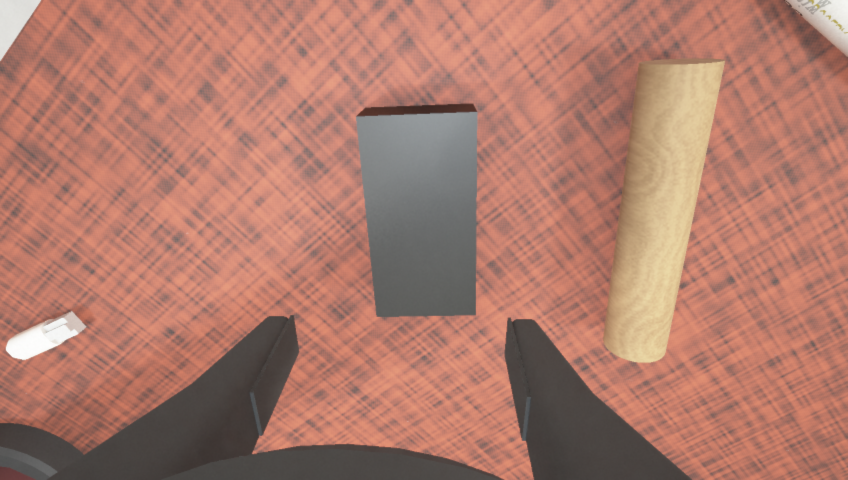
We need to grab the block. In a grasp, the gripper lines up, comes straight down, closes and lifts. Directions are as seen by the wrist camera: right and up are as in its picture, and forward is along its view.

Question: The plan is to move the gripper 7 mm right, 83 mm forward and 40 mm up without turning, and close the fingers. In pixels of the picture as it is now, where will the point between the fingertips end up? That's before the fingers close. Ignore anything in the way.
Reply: (424, 211)

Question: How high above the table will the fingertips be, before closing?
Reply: 10 mm

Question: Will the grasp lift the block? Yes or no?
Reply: Yes
